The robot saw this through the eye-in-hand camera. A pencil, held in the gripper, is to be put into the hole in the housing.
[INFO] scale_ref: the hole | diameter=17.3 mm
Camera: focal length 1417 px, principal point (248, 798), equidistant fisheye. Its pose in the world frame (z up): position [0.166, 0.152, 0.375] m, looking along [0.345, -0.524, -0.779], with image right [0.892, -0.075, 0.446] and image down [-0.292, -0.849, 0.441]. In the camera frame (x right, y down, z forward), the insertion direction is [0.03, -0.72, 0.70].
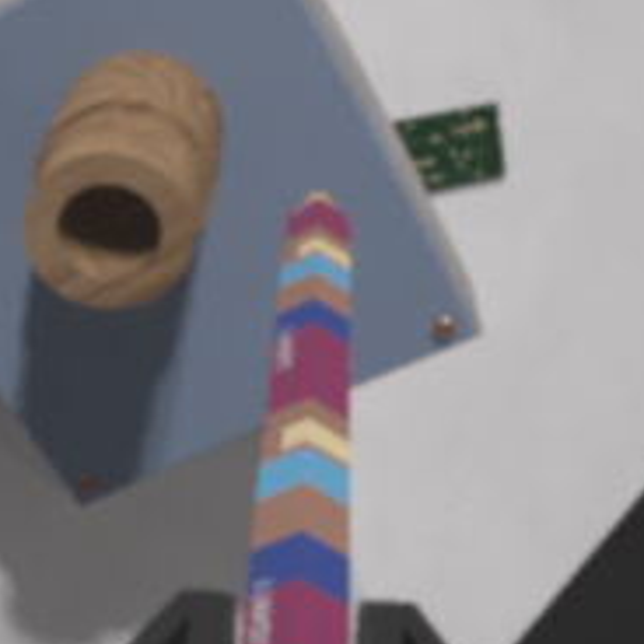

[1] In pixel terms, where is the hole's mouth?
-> (108, 232)

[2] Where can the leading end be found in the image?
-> (319, 192)

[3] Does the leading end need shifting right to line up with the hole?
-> No

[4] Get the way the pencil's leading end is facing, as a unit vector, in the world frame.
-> [0.50, 0.19, -0.84]

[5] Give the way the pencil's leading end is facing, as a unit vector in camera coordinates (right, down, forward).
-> [0.06, -0.68, 0.73]

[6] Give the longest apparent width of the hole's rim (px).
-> 107

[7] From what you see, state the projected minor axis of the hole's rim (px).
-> 95

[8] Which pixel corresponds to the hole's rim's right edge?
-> (161, 238)

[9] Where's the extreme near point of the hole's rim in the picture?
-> (113, 183)

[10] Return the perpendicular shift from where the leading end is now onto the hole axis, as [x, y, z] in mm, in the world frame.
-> [-28.8, -7.9, -18.6]

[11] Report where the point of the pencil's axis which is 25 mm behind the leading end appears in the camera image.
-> (316, 249)

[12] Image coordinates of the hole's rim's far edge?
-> (103, 279)

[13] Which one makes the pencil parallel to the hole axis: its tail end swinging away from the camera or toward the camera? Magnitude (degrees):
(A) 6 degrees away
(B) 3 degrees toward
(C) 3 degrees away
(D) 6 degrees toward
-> C

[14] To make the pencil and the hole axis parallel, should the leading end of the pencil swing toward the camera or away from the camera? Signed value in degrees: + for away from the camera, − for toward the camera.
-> -3

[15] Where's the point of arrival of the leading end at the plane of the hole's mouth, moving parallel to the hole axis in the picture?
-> (318, 170)

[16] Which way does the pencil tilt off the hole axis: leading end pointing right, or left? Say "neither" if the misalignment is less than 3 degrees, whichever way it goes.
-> neither

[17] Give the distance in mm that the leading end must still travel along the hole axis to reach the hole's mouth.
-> 9.6 mm

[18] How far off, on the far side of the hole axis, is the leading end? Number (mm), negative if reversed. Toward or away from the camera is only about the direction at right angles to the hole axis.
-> -15.8

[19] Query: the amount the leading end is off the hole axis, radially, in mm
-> 35.1

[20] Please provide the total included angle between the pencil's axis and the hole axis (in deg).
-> 3
